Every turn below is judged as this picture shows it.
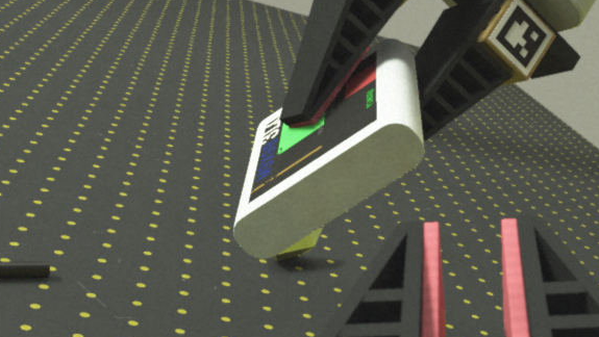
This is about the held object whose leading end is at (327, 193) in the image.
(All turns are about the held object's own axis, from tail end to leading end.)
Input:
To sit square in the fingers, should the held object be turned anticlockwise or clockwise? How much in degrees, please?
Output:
Anticlockwise, 10°

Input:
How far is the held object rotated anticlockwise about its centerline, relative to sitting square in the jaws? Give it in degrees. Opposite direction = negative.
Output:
-10

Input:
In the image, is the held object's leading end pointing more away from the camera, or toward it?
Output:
Toward
